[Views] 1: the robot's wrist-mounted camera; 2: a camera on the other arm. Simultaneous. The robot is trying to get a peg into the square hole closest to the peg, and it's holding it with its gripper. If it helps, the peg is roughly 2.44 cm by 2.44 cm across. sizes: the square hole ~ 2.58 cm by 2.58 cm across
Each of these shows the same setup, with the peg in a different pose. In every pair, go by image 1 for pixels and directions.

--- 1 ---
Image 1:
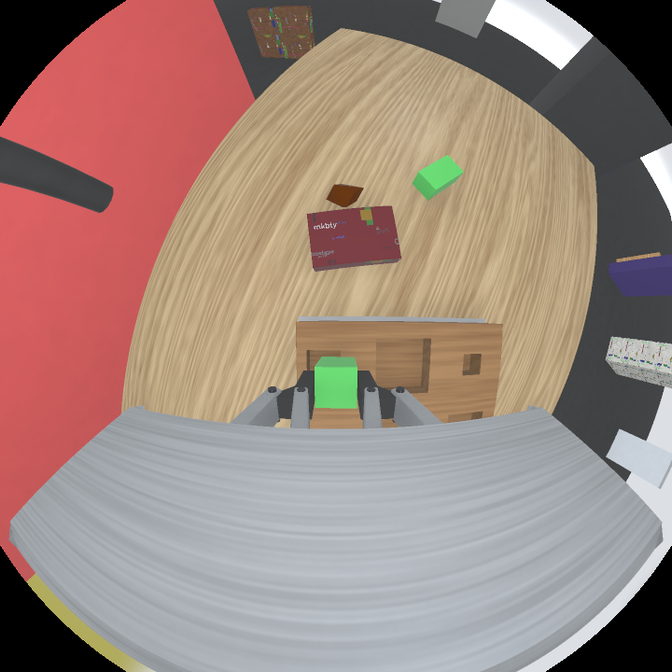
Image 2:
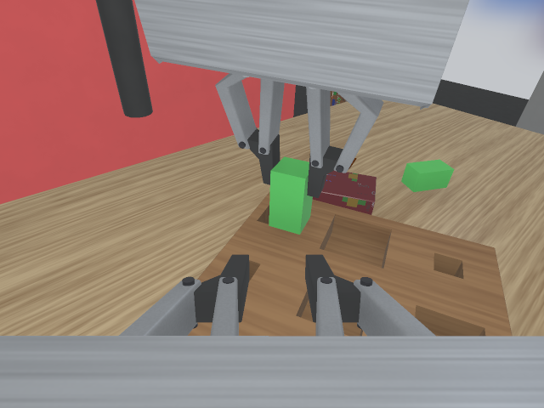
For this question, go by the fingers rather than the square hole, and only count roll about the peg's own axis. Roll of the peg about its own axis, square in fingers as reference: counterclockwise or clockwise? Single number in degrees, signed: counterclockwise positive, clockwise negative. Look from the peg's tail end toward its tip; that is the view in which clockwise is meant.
0
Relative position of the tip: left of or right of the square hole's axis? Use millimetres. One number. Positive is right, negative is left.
10.7
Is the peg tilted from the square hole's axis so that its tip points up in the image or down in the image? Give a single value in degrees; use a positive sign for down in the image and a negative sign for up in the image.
2
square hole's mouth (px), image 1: (323, 367)
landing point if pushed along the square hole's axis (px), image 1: (337, 372)

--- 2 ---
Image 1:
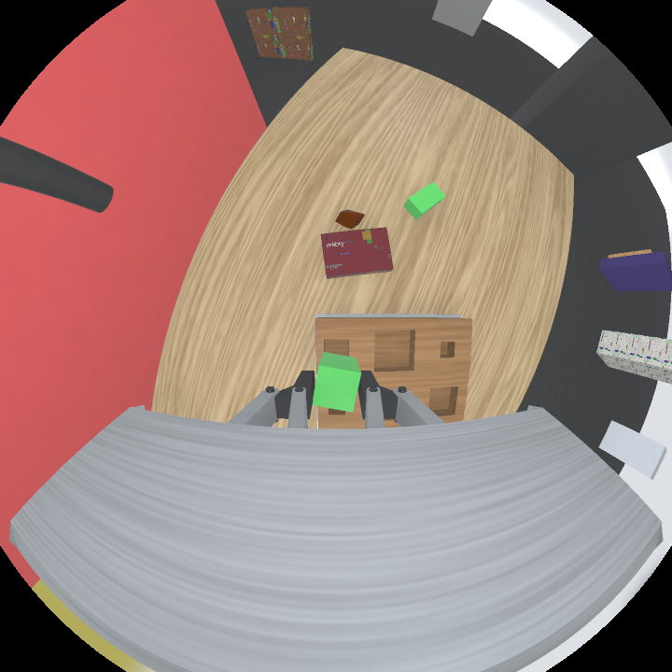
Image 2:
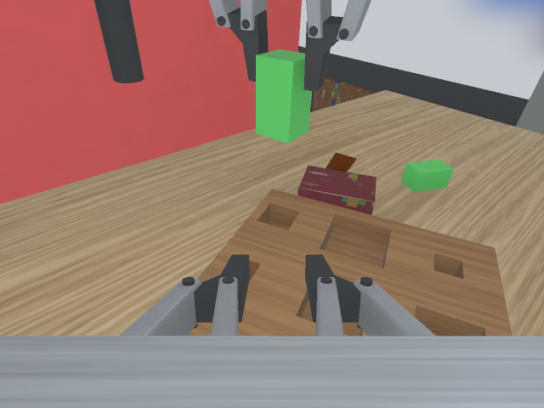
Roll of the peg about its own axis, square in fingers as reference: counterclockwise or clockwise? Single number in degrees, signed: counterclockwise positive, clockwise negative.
-10
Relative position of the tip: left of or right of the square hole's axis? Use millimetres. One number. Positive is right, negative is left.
0.0
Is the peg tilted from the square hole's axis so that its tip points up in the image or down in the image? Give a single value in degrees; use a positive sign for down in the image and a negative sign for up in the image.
0
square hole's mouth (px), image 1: (336, 351)
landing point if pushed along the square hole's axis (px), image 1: (336, 353)
